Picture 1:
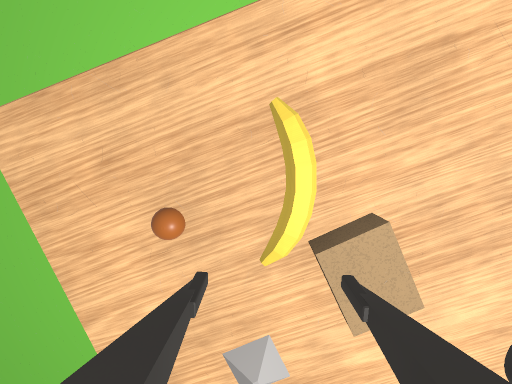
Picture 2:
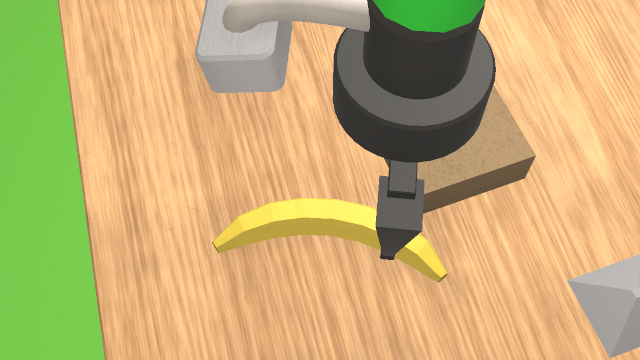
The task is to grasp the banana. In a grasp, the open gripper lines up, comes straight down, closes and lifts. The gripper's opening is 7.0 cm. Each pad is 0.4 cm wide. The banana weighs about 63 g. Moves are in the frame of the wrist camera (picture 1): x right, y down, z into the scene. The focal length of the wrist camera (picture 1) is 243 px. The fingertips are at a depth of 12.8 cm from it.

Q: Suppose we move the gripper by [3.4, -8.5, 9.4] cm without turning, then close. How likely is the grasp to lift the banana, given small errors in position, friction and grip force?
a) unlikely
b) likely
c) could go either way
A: c

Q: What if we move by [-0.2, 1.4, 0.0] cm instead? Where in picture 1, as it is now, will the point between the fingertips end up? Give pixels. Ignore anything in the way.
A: [270, 305]

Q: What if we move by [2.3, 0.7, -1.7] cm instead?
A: [327, 308]
